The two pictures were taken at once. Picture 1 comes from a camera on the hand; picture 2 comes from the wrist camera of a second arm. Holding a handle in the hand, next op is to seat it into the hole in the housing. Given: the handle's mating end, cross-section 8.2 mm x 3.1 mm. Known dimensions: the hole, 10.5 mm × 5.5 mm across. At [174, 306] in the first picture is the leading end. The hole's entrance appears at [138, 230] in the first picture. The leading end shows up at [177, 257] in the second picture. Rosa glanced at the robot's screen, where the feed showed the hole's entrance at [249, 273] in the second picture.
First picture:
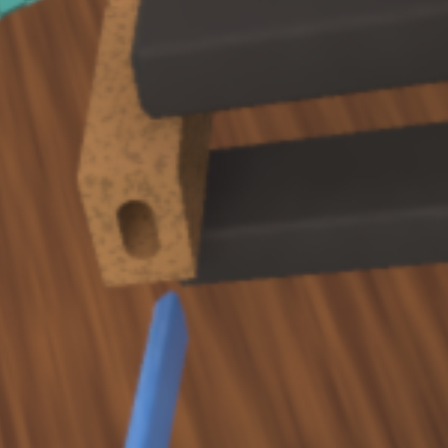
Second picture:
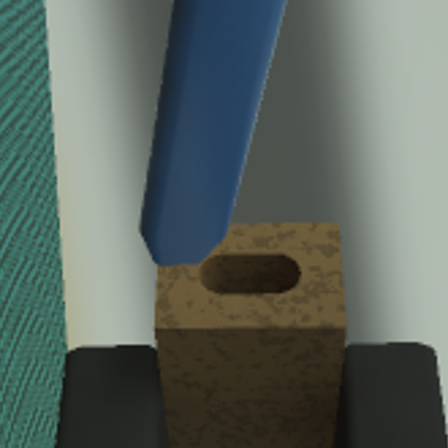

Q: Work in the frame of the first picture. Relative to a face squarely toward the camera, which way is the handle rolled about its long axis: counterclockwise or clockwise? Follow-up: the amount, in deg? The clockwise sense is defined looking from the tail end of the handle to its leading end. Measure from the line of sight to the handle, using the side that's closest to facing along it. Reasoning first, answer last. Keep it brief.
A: Across its leading end, its midline runs from [168, 308] to [181, 304]
Square to the camera, that would run from [168, 305] to [181, 307]
So it's rolled about 29° counterclockwise
=> Counterclockwise, 29 deg
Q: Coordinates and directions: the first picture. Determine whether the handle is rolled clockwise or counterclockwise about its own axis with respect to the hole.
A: Counterclockwise
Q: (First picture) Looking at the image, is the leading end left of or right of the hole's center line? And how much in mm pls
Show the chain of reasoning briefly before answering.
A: Leading end at [174, 306], hole at [138, 230]
Gap along the axis ≈ 8.3 mm
Pushed straight in, it lands at [179, 264]
Its miss has a component of 45.2 px right
Scale that way ≈ 6.8 px/mm
Offset = 45.2 / 6.8 = 6.6 mm
=> Right, 6.6 mm
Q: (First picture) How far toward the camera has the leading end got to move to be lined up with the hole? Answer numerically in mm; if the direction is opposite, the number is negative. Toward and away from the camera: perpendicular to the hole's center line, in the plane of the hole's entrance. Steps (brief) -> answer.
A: The first picture: leading end at [174, 306], hole at [138, 230]
The second picture: leading end at [177, 257], hole at [249, 273]
Let g be the gap along the axis, d the offset away from the first picture's camera, and s the offset to the right in the first picture
s ≈ 6.6 mm
In the first picture it looks 9.2 mm out along the axis: 0.67 g + 0.74 d - 0.02 s = 9.2
In the second picture it looks -6.7 mm across the axis (right is positive): -0.97 d - 0.26 s = -6.7
Solving: g = 8.3 mm, d = 5.1 mm
=> 5.1
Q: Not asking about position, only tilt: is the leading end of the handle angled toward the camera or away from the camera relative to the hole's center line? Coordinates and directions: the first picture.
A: Away
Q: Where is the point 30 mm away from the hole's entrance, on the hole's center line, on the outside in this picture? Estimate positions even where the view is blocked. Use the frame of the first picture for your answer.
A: [116, 394]
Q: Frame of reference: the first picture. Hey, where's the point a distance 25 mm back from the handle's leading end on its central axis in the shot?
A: [153, 417]
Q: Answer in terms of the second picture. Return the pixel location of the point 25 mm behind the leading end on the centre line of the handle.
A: [223, 34]
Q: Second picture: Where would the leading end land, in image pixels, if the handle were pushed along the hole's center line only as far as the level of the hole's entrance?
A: [183, 312]
